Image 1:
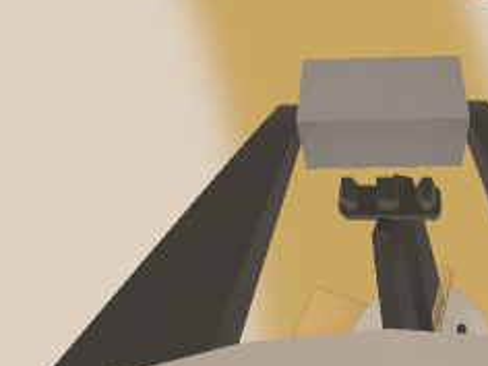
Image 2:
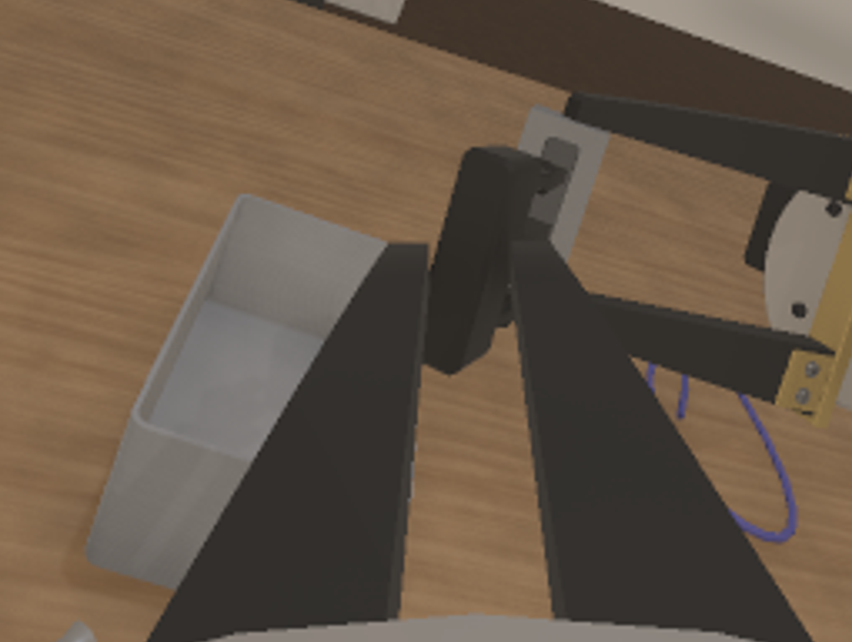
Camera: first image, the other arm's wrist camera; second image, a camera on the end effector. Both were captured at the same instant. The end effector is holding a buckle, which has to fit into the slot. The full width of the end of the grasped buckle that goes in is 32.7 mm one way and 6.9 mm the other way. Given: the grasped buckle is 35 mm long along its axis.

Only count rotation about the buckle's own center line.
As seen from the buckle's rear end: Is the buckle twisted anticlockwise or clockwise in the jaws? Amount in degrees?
18.5° clockwise
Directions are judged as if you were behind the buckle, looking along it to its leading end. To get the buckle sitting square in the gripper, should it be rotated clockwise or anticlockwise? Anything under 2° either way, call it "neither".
anticlockwise
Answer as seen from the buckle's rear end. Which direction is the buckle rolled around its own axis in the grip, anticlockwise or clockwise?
clockwise
